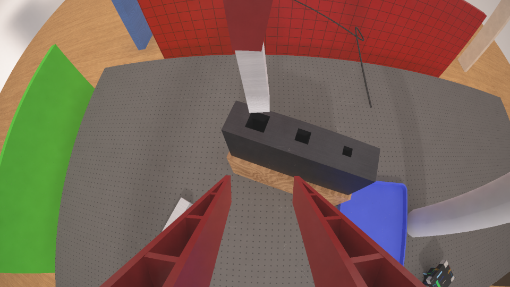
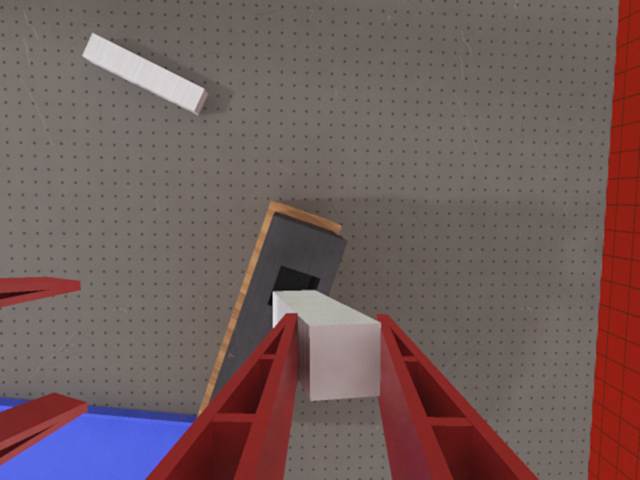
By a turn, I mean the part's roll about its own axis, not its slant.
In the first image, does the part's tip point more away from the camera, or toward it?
away
